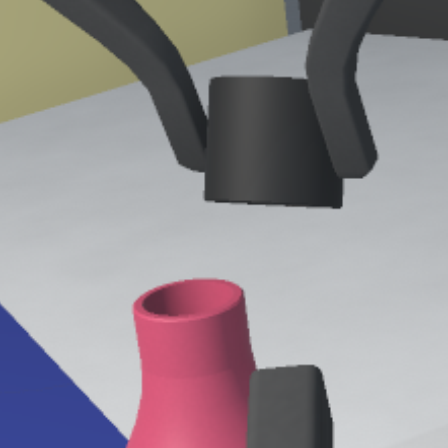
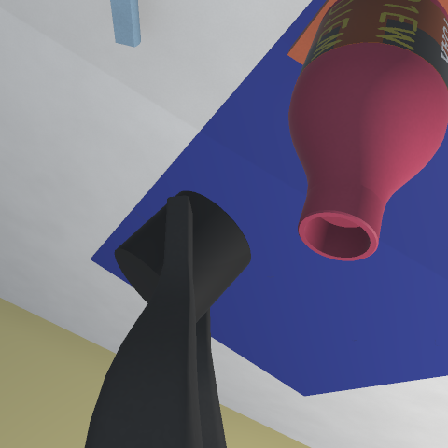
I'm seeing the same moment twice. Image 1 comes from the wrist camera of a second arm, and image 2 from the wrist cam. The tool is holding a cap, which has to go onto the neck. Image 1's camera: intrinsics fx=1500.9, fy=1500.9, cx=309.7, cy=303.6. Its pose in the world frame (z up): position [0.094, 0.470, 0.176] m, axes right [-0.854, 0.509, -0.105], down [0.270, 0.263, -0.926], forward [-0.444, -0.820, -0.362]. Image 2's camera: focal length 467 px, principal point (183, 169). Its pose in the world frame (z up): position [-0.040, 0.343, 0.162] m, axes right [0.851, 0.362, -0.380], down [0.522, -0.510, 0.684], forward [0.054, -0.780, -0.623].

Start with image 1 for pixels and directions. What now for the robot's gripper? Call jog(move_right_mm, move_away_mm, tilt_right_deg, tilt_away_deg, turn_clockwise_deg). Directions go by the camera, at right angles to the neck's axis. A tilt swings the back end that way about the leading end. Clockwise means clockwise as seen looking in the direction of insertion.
jog(-16.0, -23.3, -10, -18, 0)
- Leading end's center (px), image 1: (273, 204)
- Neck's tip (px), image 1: (188, 298)
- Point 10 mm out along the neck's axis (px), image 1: (179, 239)
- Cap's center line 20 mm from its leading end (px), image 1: (278, 89)
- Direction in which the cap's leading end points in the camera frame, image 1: [-0.05, 1.00, 0.05]
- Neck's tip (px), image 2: (336, 237)
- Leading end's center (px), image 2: (212, 229)
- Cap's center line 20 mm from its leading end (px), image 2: (154, 286)
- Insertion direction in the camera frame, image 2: [0.38, -0.68, 0.62]
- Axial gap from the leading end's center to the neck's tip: 6.4 mm
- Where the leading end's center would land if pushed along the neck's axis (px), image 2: (220, 209)
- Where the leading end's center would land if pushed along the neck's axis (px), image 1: (277, 239)

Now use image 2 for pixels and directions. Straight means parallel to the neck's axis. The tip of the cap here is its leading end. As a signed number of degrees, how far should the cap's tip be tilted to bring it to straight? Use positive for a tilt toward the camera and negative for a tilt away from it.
-5°

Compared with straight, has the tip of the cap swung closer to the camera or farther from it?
closer
